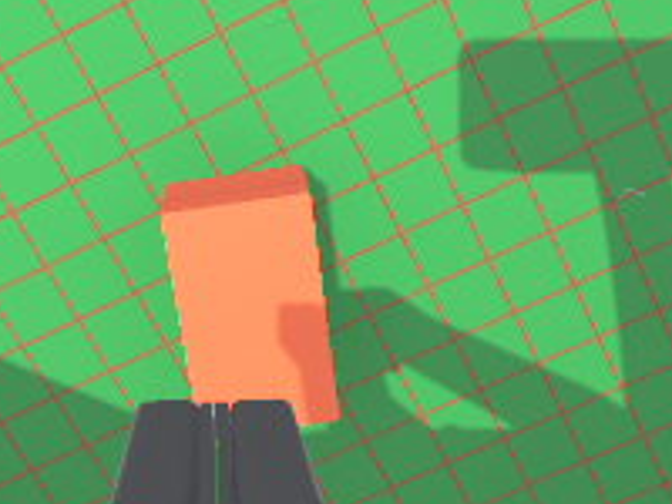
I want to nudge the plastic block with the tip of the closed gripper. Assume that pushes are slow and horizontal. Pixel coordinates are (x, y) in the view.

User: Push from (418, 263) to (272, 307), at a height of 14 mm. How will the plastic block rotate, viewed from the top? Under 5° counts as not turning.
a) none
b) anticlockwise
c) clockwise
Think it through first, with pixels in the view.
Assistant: In the view, it goes mostly left.
The center of mass is at (251, 301). Projected to the push's height, it's at (252, 310).
The push's line passes through the center of mass.
Pushing left, through the center of mass, slides it with almost no turn.
Answer: a
